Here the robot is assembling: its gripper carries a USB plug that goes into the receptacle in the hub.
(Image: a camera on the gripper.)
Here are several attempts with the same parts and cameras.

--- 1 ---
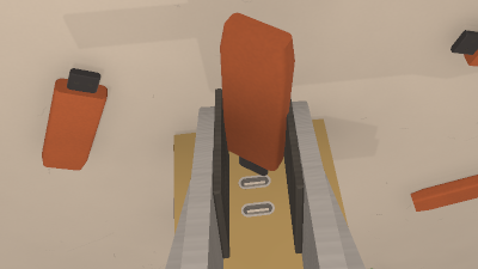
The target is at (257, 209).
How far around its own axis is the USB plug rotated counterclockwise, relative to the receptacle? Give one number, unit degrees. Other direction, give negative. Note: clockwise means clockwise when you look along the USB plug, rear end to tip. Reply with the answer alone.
-35
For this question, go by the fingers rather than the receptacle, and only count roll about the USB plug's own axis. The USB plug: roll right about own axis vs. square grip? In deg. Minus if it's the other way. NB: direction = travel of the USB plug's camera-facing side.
-32
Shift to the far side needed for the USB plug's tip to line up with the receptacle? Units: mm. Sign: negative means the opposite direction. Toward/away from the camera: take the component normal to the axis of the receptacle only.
1.3
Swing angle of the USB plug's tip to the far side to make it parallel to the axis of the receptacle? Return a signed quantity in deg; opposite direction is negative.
0
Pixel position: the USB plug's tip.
(253, 167)
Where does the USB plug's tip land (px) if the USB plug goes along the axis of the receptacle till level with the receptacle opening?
(257, 213)

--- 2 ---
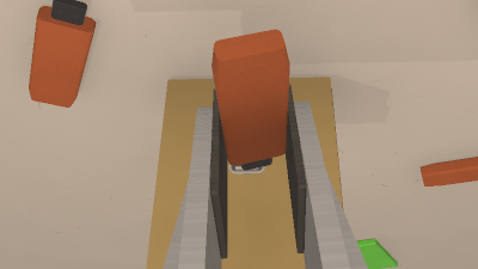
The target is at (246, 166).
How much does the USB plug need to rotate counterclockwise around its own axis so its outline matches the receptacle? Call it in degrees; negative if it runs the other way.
-13
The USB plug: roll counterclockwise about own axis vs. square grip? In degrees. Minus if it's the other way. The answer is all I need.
10
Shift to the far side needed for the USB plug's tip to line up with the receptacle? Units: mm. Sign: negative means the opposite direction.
4.6
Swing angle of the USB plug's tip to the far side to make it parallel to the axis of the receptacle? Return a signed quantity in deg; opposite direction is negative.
0
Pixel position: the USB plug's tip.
(256, 163)
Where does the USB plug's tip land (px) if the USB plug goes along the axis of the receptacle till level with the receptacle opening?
(257, 180)

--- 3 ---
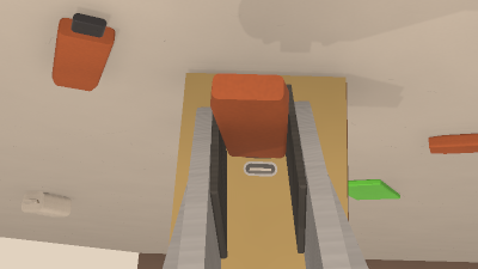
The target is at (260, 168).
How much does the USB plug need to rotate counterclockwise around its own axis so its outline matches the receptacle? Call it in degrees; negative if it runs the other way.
0
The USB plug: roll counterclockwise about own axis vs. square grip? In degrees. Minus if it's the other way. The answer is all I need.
-6
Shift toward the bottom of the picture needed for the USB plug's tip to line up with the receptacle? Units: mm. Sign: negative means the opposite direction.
0.0
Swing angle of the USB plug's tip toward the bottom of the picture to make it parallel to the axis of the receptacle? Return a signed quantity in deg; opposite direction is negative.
0
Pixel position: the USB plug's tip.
(258, 153)
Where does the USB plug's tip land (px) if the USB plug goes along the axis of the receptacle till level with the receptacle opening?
(260, 168)

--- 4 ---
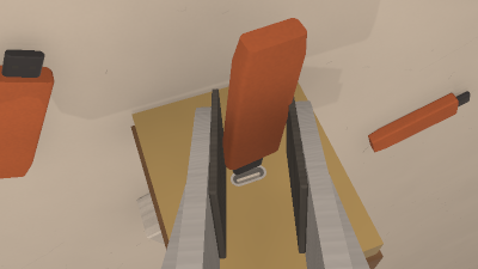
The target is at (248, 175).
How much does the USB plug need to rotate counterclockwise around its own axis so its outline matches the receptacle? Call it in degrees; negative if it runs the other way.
-8
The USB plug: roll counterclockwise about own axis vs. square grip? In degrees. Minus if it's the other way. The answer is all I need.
26
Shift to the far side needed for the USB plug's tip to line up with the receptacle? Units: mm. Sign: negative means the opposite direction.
1.9
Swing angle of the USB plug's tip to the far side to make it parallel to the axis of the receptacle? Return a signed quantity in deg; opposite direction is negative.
2
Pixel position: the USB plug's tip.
(247, 166)
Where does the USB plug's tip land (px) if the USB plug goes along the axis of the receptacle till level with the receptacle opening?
(246, 181)

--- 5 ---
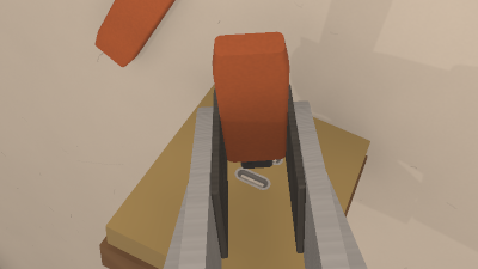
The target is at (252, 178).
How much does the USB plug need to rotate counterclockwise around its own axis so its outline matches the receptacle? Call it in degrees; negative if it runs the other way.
-28
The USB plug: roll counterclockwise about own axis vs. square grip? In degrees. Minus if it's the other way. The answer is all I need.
0
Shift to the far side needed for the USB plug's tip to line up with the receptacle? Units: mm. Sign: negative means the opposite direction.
0.0
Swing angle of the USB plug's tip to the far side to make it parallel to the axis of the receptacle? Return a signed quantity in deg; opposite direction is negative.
-13
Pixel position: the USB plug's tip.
(256, 164)
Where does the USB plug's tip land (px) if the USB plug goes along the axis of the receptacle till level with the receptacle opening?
(253, 178)

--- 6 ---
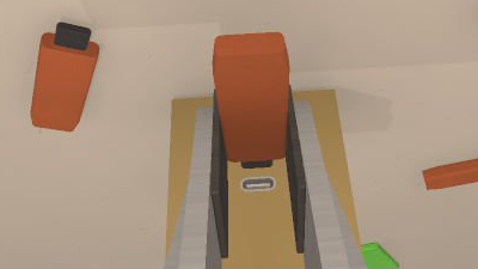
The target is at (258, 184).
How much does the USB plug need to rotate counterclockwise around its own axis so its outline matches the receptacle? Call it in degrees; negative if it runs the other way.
0
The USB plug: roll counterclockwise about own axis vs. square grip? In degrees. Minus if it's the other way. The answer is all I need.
0
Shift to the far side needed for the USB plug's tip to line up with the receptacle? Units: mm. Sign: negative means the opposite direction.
0.0
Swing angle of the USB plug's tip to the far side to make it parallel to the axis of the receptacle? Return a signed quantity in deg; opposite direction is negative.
0
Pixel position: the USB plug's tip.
(256, 164)
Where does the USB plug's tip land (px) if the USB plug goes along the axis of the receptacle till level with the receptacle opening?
(258, 184)

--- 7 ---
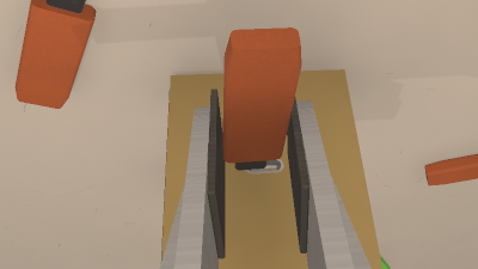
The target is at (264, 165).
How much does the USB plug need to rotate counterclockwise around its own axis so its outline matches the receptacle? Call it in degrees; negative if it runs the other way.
-3
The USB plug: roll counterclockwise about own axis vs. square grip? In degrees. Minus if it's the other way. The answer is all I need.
3
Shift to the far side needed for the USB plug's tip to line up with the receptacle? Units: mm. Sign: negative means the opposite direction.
0.3
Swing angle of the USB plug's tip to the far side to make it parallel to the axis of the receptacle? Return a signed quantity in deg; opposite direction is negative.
1
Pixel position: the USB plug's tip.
(250, 165)
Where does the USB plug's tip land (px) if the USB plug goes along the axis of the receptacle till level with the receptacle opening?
(250, 166)

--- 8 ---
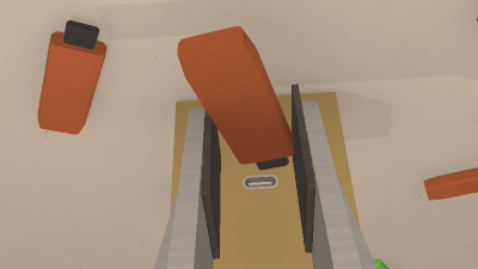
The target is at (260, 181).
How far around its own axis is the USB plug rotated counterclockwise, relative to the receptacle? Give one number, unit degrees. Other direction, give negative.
0
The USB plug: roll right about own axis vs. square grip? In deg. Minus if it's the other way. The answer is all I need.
0
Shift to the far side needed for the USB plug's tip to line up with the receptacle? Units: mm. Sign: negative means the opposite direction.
2.6
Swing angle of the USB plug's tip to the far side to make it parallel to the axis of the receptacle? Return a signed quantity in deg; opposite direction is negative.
-1
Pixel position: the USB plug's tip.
(273, 164)
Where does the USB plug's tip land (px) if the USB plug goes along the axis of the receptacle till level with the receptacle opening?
(273, 189)
